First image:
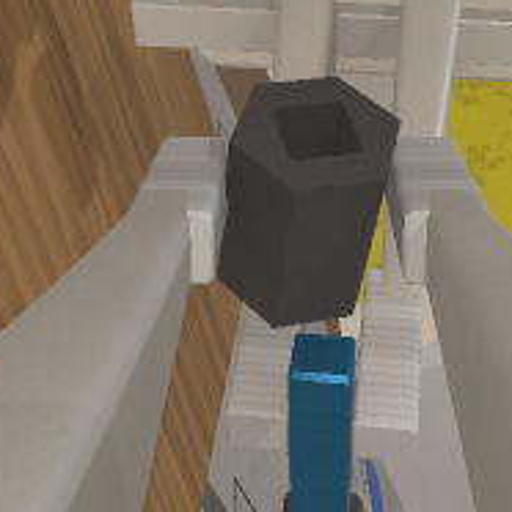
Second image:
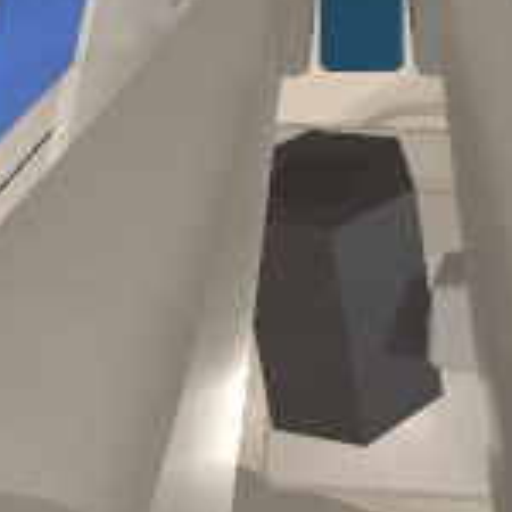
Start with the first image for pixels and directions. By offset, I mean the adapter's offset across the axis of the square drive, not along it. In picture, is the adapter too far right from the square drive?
No
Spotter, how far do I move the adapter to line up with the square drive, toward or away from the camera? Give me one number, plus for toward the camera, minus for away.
+5.5 mm
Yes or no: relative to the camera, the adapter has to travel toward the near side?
Yes
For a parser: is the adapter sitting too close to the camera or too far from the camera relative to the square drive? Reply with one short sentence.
It is too far from the camera.
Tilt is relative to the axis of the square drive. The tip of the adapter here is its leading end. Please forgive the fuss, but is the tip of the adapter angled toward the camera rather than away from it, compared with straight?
No
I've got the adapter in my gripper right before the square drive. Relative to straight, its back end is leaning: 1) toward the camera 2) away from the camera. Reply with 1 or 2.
1
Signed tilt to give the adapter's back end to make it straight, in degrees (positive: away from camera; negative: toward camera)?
+8°
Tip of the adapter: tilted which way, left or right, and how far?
7° to the left
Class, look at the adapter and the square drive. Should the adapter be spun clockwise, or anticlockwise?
clockwise
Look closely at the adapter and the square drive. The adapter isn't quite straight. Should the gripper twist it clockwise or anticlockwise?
clockwise
